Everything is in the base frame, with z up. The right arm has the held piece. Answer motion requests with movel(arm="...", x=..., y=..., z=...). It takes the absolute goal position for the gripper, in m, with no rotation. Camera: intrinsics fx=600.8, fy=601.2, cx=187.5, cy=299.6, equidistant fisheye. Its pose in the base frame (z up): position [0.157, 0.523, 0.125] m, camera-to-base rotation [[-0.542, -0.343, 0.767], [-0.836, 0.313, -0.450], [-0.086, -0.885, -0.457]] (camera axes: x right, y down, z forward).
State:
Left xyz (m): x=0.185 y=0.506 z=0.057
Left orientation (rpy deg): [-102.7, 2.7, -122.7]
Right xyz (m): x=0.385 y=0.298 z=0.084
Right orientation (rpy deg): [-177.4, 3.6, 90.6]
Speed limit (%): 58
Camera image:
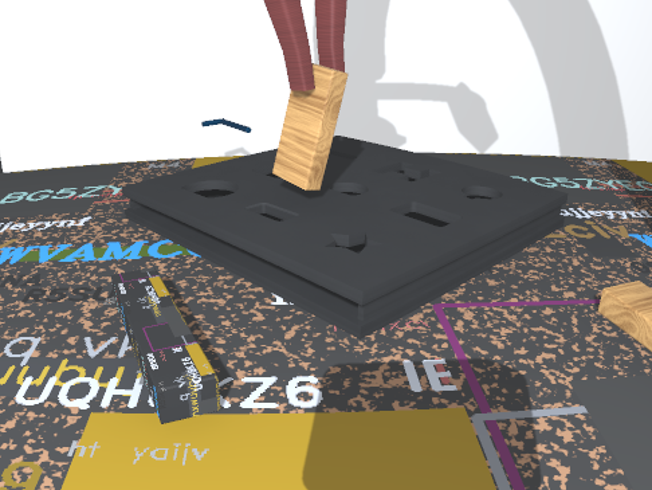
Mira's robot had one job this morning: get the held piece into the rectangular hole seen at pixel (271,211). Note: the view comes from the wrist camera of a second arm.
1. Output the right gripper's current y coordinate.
0.298
